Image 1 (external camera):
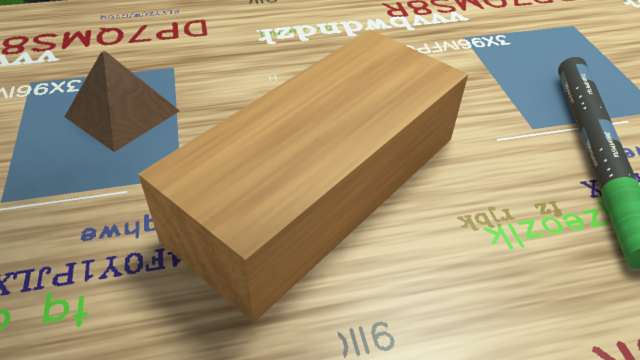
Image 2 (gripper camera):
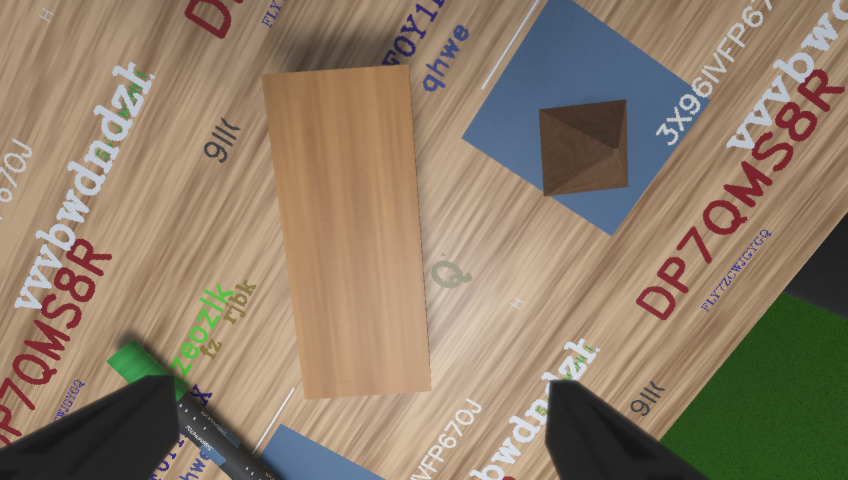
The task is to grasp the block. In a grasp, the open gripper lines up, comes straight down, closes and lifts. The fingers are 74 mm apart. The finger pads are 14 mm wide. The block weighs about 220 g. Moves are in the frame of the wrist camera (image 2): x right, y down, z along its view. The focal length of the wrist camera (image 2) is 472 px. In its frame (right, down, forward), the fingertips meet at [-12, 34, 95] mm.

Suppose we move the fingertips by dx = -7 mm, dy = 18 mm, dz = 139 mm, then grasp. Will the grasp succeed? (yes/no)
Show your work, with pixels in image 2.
Open fingertips: [310, 343] and [460, 345]
Their height above the table: 26 mm
Way in: a finger hits the block at [302, 372].
Answer: no
